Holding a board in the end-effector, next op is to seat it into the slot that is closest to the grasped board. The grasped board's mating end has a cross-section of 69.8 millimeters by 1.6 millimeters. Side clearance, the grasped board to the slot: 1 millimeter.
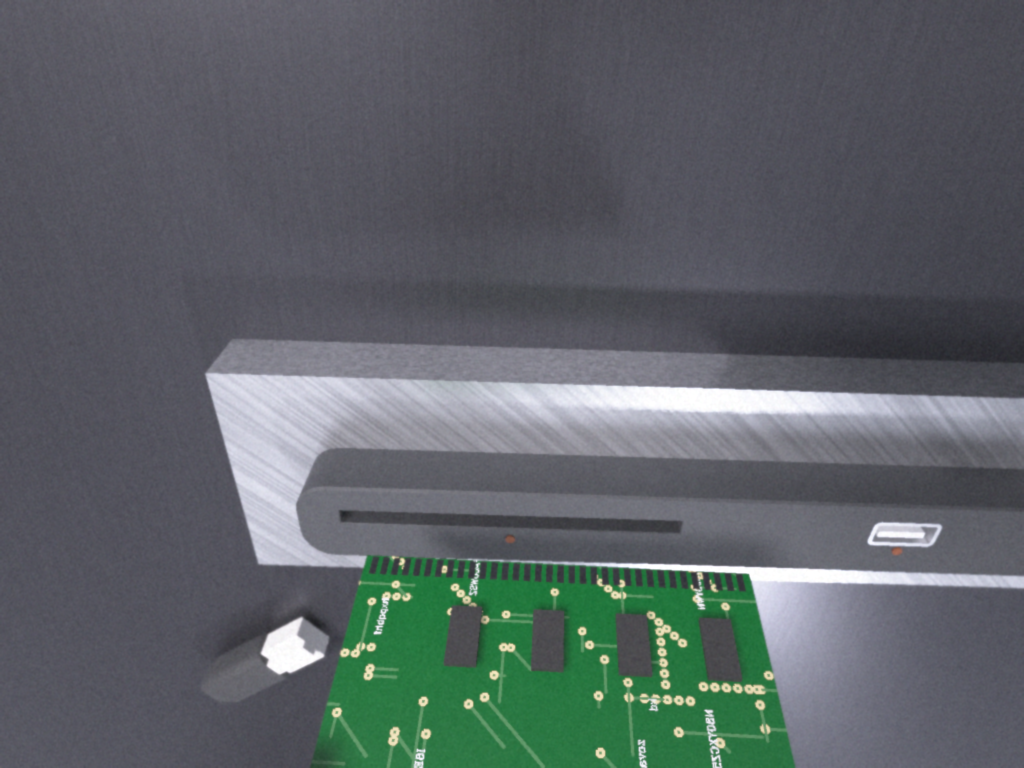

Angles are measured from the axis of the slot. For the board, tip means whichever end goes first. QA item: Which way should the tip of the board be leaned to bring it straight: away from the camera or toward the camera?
The tip should be leaned 9° away from the camera.

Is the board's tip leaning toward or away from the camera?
It's leaning toward the camera.

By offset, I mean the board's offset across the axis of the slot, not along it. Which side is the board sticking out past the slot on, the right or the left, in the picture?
right

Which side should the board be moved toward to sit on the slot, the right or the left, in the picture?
left

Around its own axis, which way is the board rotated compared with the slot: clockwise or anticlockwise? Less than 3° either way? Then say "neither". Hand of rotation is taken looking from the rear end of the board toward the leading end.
neither

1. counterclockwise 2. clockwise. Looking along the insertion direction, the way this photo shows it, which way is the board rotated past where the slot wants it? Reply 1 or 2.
1

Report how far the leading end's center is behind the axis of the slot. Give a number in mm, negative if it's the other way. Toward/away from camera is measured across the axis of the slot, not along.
-6

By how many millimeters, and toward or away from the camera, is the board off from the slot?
6 mm toward the camera.

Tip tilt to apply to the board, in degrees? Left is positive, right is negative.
+2°

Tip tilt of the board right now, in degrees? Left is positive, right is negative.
-2°

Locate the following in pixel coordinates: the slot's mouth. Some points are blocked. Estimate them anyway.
(510,522)

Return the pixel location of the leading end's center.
(555,565)

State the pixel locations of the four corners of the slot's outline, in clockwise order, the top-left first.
(339,510), (683,521), (680,533), (341,523)

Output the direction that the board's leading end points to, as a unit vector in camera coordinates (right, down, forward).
[0.06, -0.67, 0.74]

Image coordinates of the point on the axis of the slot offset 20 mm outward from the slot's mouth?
(508,599)

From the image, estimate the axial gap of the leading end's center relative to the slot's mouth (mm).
17

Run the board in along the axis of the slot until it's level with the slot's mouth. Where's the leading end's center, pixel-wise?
(552,502)
